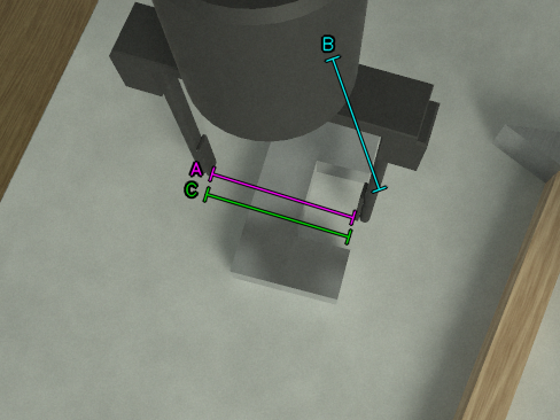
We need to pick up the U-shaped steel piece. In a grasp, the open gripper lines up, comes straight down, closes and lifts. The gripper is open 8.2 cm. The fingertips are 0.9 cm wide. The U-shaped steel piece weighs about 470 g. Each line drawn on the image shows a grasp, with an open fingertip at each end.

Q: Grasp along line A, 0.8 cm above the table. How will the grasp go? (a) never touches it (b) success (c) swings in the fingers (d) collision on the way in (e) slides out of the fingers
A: b
